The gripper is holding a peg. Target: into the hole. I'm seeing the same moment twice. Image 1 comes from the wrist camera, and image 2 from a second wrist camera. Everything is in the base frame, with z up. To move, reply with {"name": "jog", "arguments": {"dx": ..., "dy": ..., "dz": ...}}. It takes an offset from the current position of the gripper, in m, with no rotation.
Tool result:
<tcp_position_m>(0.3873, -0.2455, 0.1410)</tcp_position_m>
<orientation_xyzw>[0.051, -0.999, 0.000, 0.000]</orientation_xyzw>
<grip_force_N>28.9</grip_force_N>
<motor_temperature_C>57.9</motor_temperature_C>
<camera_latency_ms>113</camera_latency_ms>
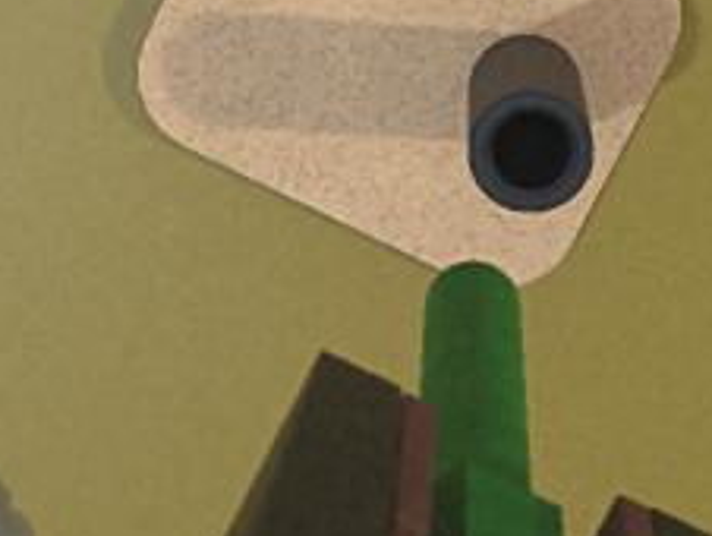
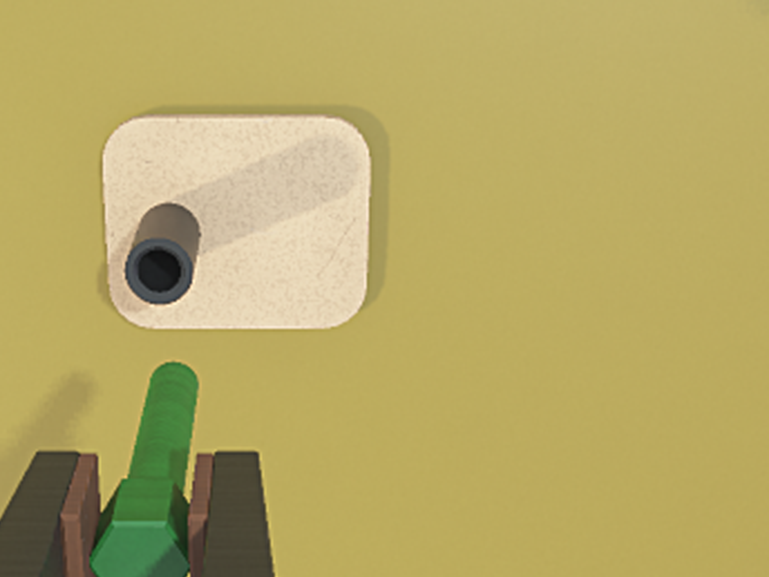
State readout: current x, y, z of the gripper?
(0.3873, -0.2455, 0.1410)
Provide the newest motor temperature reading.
57.9 C
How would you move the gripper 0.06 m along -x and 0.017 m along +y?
{"name": "jog", "arguments": {"dx": -0.0600, "dy": 0.0170, "dz": 0.0000}}
